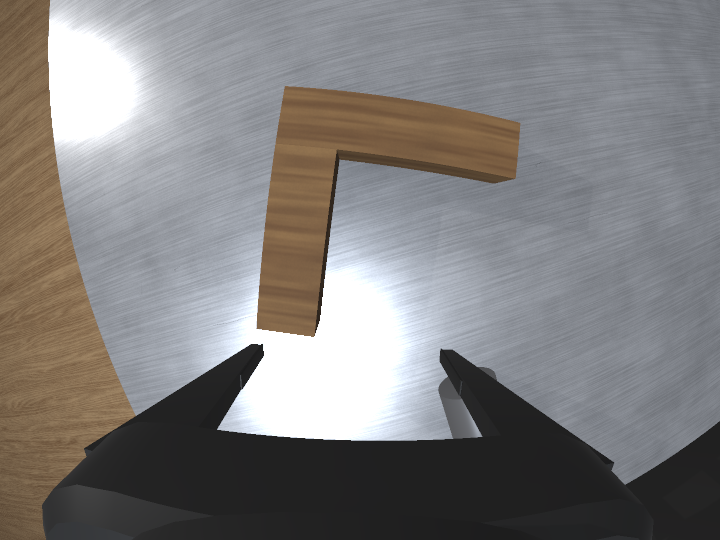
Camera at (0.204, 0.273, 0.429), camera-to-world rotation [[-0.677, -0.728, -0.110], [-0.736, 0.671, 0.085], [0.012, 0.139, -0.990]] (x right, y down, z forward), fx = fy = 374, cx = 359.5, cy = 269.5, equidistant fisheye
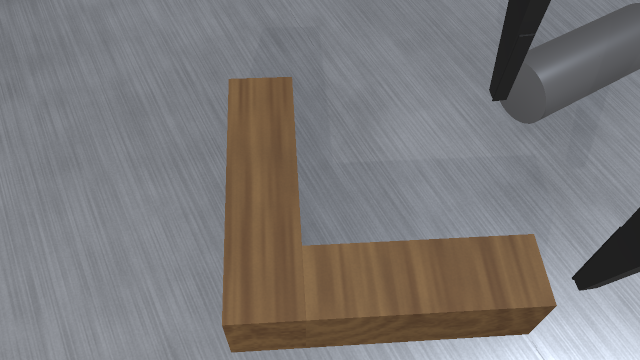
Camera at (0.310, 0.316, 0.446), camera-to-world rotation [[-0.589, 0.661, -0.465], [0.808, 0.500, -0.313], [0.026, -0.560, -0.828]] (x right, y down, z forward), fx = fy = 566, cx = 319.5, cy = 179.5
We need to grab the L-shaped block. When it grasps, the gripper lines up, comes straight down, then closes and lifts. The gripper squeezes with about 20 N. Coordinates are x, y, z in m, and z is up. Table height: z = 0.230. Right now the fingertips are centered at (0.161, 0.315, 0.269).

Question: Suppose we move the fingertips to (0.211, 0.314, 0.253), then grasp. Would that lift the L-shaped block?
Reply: Yes.

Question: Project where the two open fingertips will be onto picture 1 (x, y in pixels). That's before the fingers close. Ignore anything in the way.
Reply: (204, 264) and (367, 269)

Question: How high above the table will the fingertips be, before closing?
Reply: 0.023 m

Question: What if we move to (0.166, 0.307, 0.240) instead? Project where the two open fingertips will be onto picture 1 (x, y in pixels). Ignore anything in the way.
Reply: (279, 313) and (432, 318)

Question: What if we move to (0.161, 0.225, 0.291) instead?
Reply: (420, 213) and (600, 227)

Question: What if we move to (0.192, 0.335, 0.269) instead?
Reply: (190, 327) and (360, 336)

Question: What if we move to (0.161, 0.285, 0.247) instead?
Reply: (314, 297) and (473, 300)

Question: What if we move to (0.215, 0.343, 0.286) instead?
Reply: (133, 311) and (309, 322)

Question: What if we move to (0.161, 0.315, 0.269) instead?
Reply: (263, 350) and (438, 355)

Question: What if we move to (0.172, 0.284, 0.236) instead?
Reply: (303, 276) and (455, 280)

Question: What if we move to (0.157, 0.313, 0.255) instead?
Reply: (278, 343) and (441, 347)
